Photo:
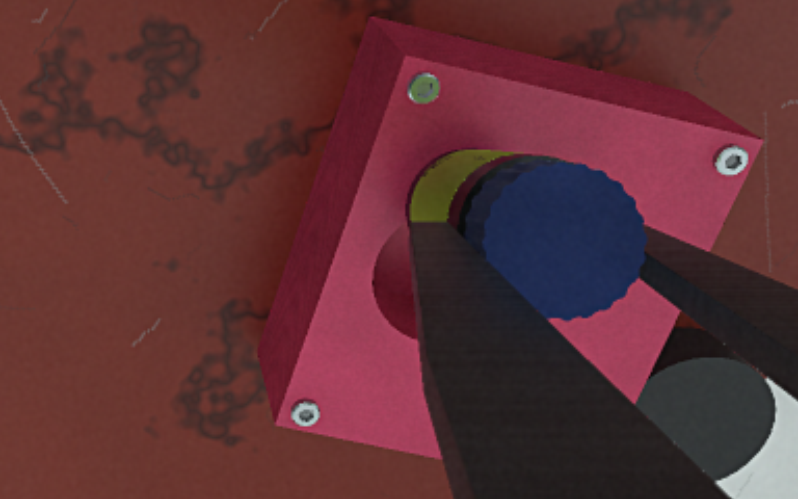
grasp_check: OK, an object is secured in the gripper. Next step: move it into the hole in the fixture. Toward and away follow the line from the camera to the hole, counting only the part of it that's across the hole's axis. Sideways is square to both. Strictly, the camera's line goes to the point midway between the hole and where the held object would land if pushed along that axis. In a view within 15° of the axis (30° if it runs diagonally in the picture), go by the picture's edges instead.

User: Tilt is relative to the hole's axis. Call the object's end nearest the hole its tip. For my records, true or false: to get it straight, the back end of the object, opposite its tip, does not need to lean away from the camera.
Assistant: False
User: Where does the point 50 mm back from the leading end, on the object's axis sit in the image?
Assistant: x=538, y=233
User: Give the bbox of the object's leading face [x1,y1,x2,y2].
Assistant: [413, 158, 518, 259]
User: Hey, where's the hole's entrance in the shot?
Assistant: x=452, y=275
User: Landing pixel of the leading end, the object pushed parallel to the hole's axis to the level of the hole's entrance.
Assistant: x=460, y=201
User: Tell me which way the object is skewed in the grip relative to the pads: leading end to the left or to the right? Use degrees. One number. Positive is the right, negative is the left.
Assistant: 5
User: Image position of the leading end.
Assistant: x=465, y=209
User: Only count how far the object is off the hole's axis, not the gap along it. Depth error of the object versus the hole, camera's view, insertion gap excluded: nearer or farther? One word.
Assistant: nearer
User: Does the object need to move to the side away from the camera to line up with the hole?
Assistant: Yes
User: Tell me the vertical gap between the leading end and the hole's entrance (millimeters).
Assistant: 4.0 mm
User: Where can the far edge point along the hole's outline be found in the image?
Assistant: x=490, y=331
